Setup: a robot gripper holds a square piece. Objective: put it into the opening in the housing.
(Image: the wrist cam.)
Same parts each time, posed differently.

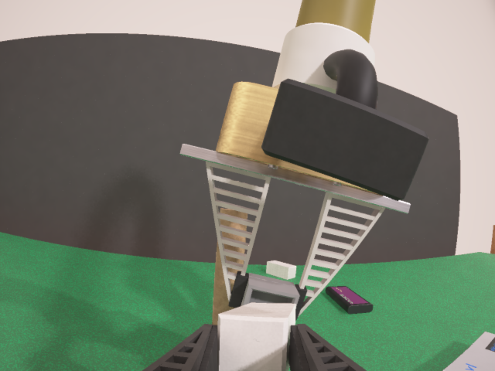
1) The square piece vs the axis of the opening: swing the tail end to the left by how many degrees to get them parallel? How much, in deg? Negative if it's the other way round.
-9
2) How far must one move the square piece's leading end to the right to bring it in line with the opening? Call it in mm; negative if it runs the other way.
-1.9
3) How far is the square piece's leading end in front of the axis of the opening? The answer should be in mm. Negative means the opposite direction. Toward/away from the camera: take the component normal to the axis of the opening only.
-0.6
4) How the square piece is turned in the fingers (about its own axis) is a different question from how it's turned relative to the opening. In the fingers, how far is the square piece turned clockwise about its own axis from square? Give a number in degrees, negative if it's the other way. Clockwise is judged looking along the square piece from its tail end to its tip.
2

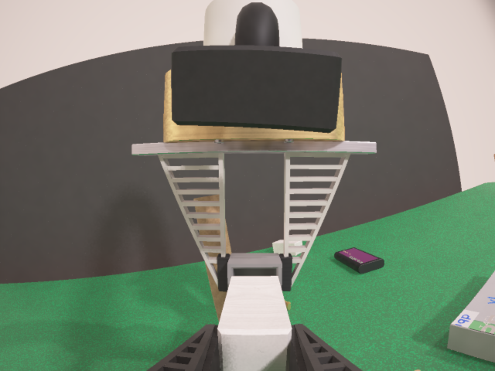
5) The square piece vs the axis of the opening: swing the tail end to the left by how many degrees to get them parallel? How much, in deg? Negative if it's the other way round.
0
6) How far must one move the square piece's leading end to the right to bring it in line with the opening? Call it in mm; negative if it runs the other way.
0.0
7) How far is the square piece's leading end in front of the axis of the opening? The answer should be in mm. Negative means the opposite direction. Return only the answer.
0.0
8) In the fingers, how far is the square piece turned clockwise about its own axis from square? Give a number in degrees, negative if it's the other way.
0

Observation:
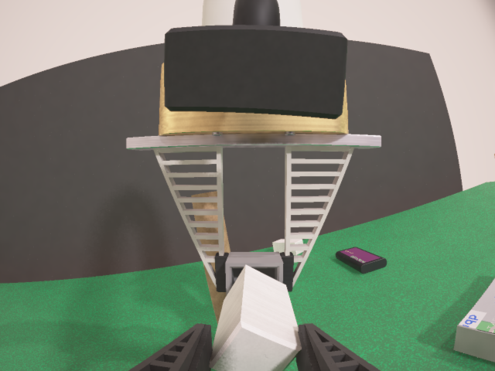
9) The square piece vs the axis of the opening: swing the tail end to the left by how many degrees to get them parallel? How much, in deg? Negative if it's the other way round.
0
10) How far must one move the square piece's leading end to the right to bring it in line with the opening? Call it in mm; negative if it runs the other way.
-0.1
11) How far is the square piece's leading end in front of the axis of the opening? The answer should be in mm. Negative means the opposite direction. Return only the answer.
-0.2
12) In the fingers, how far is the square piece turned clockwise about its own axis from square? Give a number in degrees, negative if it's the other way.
30

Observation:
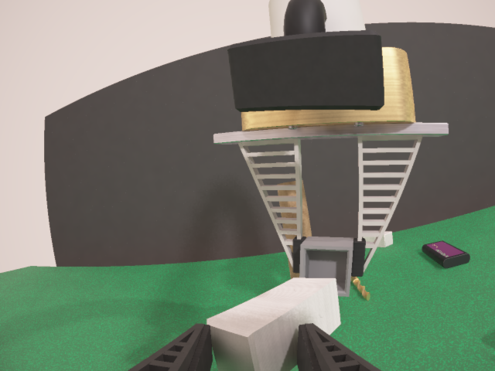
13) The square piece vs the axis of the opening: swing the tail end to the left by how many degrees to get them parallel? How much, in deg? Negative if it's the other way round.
-20
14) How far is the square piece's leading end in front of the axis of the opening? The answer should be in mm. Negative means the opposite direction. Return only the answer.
-5.2
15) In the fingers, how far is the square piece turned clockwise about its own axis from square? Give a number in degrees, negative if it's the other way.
-13

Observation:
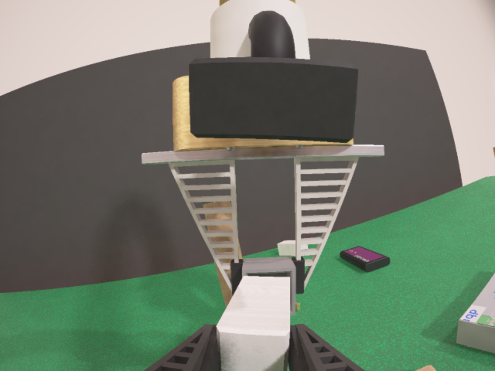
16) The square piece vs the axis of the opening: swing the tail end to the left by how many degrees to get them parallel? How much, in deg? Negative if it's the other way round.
-7
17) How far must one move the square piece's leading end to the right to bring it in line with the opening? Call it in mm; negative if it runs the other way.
1.6
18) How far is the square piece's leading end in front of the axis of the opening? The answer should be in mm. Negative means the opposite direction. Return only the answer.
3.1
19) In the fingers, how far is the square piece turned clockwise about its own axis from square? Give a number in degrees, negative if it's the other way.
0

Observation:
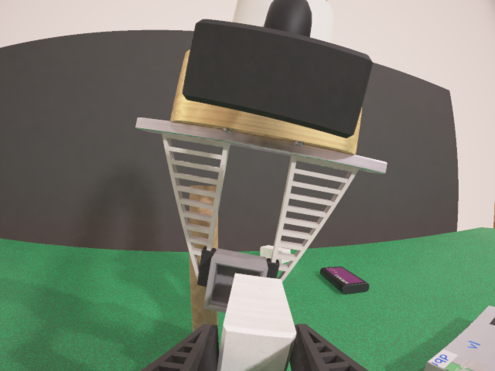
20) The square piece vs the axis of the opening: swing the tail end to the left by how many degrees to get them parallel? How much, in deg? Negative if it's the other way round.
0
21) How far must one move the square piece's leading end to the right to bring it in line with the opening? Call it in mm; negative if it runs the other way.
-9.8
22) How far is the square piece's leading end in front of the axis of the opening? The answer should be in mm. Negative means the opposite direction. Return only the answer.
-1.5
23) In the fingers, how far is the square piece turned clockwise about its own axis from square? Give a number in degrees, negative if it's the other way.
8

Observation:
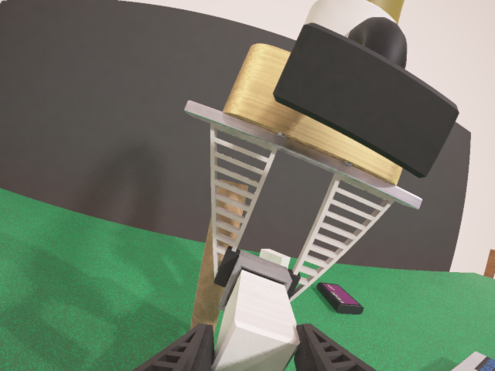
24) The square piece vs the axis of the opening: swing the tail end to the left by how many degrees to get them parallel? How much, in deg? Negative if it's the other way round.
0
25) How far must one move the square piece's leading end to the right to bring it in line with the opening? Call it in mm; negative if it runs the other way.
-0.1
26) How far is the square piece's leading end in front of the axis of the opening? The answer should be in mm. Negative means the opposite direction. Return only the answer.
-0.1
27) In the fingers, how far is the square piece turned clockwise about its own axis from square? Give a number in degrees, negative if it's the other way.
22
